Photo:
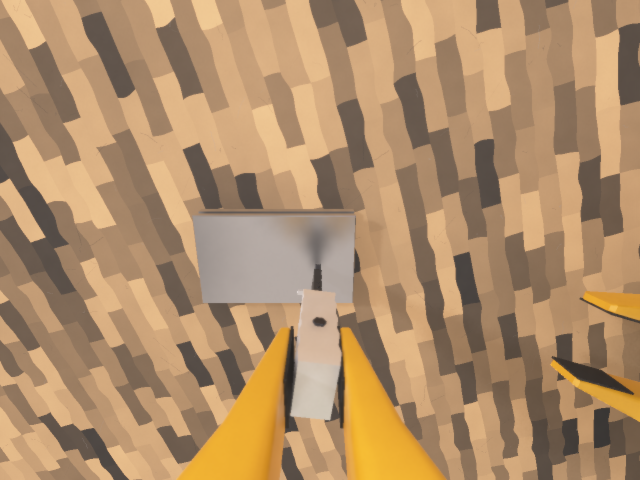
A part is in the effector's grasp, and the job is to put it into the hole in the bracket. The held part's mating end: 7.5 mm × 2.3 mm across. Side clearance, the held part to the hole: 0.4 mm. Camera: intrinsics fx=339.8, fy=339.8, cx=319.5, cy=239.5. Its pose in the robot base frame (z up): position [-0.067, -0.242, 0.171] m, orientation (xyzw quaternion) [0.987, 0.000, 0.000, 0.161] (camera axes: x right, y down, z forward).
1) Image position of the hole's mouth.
[318, 271]

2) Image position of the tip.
[316, 271]

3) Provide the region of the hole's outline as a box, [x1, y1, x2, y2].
[314, 263, 321, 278]

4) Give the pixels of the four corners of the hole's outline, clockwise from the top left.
[314, 263], [321, 263], [321, 278], [315, 278]

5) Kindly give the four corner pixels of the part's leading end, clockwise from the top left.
[315, 263], [320, 264], [318, 278], [313, 277]

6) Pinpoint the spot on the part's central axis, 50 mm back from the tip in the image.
[315, 328]

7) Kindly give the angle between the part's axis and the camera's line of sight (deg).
24°

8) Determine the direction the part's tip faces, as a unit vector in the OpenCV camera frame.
[0.00, -0.32, 0.95]

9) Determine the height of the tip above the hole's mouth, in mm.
3 mm

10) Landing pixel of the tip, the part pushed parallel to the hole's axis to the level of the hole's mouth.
[316, 268]

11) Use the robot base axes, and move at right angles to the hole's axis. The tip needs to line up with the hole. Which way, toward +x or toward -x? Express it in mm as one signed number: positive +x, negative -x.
1

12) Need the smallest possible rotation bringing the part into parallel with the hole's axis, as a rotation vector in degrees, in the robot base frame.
[0, 0, 0]

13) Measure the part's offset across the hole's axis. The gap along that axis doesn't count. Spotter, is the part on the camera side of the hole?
Yes

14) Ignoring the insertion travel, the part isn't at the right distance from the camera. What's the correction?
Move it farther from the camera.

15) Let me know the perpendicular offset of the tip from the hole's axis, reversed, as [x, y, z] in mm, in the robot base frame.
[0.7, -1.4, 0.0]

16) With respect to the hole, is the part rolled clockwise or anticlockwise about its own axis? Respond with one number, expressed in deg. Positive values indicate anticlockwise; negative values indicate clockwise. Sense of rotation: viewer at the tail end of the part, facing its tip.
-8

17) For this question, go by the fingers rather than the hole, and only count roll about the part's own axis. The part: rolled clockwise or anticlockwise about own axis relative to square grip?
Clockwise

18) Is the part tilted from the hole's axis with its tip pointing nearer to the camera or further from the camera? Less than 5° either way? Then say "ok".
ok

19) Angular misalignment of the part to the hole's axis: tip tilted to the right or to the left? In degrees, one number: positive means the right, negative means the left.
0
